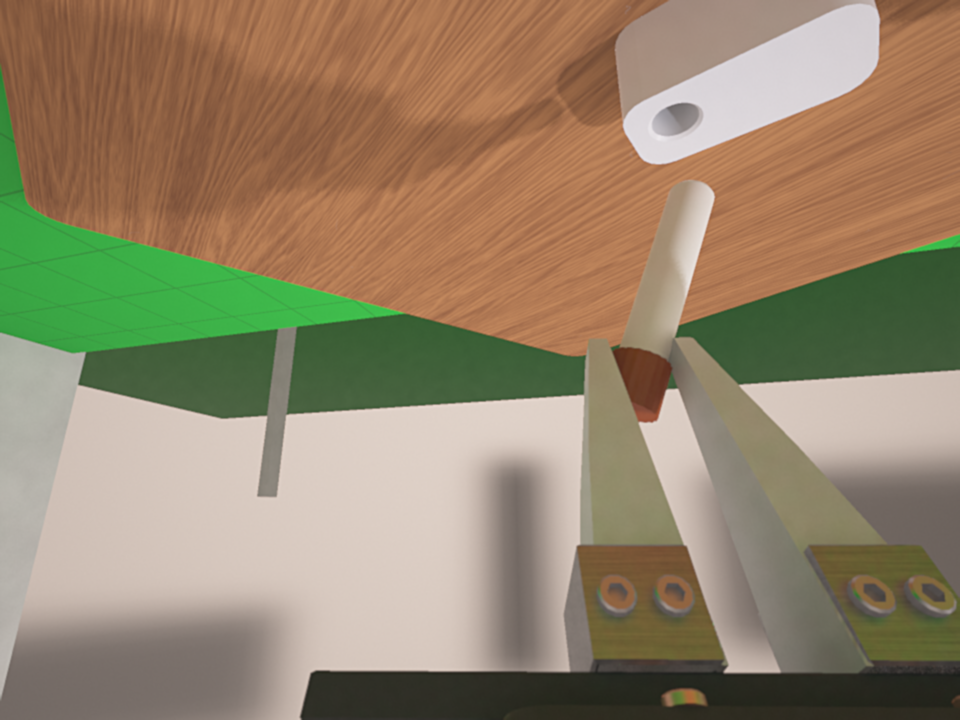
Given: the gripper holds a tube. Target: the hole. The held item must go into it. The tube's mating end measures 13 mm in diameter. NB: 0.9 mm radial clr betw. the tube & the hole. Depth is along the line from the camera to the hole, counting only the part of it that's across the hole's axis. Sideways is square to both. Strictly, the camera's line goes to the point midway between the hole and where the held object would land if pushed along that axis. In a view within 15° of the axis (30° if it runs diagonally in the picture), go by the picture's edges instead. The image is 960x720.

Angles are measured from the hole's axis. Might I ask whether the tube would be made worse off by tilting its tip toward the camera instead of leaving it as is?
No

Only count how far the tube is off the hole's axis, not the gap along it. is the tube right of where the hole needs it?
yes

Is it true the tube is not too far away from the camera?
Yes

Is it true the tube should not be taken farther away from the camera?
No

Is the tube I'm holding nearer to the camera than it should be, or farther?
It's nearer than it should be.

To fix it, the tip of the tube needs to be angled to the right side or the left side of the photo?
It needs to be angled to the left side.

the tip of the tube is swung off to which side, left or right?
right

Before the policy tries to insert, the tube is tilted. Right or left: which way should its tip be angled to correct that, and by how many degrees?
Left, 19 degrees
